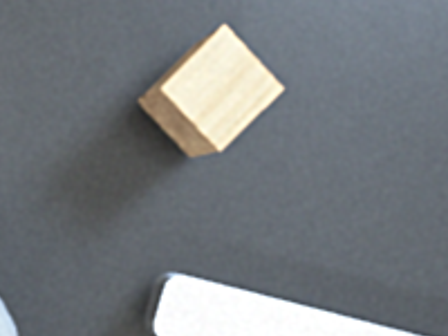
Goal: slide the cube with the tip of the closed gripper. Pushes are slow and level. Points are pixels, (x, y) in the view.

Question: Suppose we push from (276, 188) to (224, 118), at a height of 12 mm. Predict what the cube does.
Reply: It slides along with almost no turn.
